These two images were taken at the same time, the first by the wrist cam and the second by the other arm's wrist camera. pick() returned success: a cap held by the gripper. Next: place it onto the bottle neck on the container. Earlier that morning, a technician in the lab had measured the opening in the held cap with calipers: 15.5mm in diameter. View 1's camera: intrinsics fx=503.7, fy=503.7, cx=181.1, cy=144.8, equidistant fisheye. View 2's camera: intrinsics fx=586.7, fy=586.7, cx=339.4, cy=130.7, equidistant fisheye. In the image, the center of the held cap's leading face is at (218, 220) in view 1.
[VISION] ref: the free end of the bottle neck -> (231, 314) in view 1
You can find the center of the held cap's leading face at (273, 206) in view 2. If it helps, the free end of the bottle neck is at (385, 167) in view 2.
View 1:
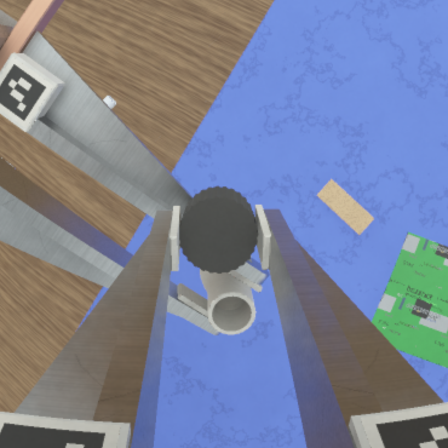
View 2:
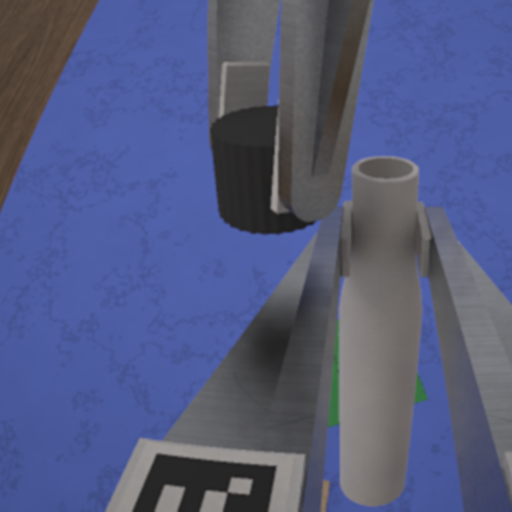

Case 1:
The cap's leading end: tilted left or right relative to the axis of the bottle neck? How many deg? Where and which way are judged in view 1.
1.9° right
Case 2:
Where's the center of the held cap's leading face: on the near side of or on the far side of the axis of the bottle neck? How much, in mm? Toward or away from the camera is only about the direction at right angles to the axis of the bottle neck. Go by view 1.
30.8 mm to the near side
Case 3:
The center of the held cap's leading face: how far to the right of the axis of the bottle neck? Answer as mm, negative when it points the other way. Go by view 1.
-0.9
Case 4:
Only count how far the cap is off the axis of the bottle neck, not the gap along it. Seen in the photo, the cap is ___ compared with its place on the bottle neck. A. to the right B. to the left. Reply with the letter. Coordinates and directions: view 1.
B
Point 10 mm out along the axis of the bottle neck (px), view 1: (233, 328)
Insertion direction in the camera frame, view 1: [0.05, -0.12, 0.99]
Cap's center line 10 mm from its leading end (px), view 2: (270, 158)
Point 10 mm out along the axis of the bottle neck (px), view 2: (386, 125)
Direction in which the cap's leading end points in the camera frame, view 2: [0.01, 0.93, 0.36]
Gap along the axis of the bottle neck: 0.6 mm
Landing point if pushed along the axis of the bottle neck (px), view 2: (273, 209)
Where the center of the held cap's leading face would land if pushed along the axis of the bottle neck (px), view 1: (218, 220)
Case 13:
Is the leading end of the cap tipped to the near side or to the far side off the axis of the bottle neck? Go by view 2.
Far side
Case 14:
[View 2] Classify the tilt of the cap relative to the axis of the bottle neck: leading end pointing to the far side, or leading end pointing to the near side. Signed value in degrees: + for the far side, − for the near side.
2.6
